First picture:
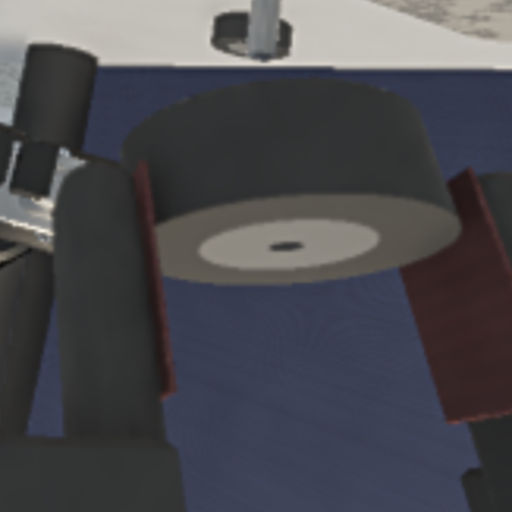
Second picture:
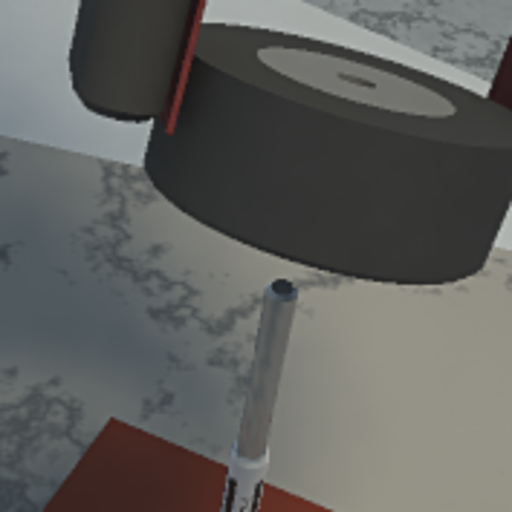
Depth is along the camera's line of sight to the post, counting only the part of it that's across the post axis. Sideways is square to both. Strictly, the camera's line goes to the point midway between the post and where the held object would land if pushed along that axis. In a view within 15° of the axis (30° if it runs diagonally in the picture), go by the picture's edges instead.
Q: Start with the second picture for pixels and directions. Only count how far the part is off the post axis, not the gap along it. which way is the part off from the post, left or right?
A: right
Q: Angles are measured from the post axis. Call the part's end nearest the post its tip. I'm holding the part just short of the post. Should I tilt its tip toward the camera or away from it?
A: Away from the camera.
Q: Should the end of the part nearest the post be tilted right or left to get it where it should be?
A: right
